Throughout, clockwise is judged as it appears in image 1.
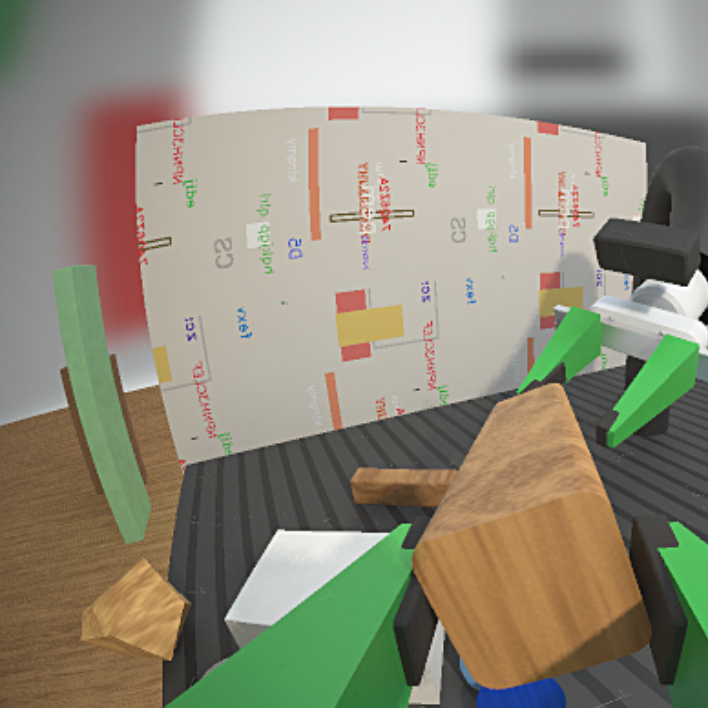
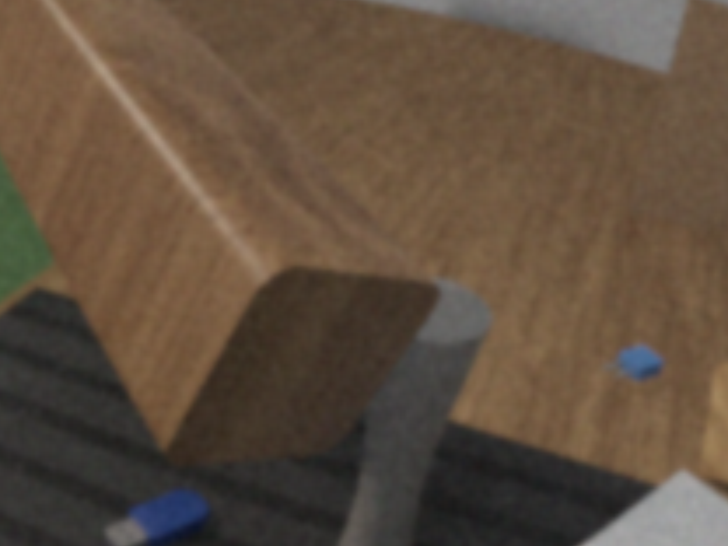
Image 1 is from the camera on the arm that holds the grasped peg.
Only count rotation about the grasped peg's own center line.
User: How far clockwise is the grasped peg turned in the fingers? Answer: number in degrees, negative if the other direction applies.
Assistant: -20
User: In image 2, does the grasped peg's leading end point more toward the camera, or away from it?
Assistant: toward
